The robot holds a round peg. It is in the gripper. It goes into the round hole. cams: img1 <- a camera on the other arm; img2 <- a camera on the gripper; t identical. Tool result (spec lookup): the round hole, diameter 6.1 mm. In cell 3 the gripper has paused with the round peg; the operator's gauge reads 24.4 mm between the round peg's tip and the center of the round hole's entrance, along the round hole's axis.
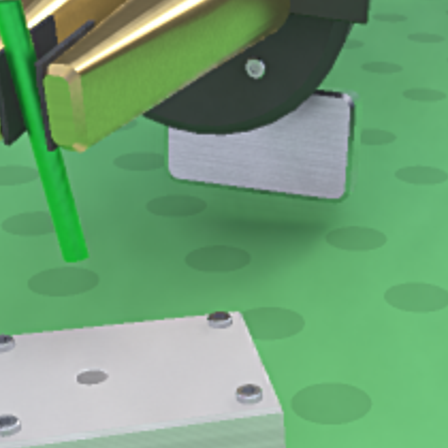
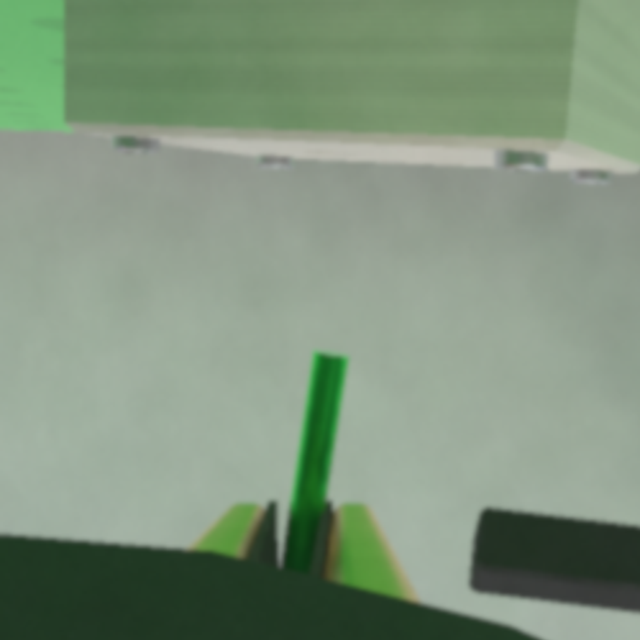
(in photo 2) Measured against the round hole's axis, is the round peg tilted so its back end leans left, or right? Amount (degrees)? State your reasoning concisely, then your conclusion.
Tip at (331, 353)
20 mm back along its center line: (307, 505)
If it were straight, that would be at (324, 505)
The difference has a component of 16.5 px left
At about 7.72 px/mm, that's 16.5 / 7.72 = 2.1 mm
Its back end leans asin(2.1 / 20) = 6° that way, so its tip points right
Answer: 6 deg left

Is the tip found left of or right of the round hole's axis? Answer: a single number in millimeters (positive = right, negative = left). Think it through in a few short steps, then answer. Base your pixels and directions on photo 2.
Tip at (331, 353), round hole at (331, 152)
Gap along the axis ≈ 24.4 mm
Pushed straight in, it lands at (341, 153)
Its miss has a component of 9.4 px right
Scale that way ≈ 8.26 px/mm
Offset = 9.4 / 8.26 = 1.1 mm
Answer: +1.1
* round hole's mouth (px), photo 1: (91, 376)
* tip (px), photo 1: (76, 257)
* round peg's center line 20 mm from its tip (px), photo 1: (45, 144)
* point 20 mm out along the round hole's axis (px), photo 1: (73, 281)
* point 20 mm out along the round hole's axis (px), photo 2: (324, 317)
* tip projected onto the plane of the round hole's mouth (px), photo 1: (98, 374)

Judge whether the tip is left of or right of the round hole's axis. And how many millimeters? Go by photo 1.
1.3 mm right
